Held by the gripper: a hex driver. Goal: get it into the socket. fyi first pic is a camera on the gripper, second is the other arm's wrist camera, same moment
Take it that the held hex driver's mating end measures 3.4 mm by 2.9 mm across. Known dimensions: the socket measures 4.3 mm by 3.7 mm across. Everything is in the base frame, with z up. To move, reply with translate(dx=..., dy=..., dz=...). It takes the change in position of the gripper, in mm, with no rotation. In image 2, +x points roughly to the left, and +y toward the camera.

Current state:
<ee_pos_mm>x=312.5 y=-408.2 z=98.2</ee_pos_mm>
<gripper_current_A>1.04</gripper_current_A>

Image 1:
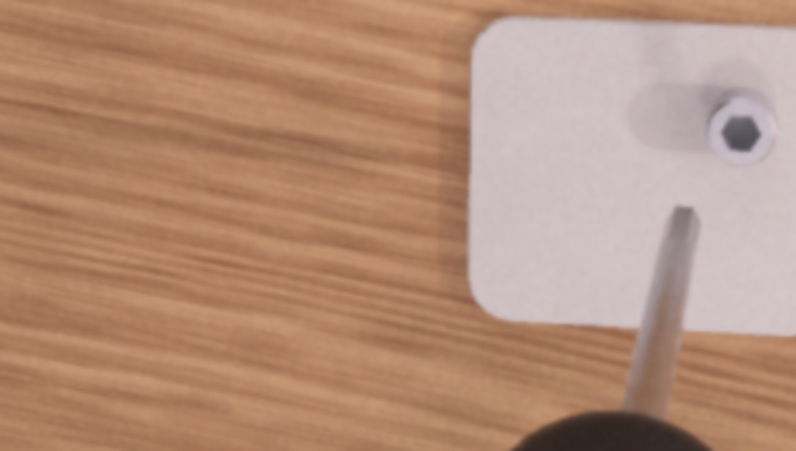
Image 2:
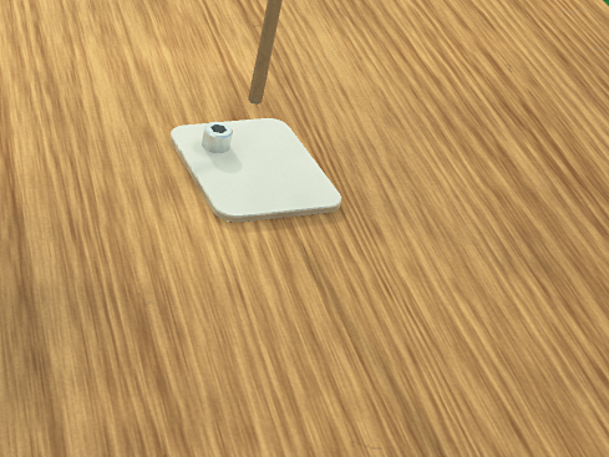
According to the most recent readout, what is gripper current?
1.04 A
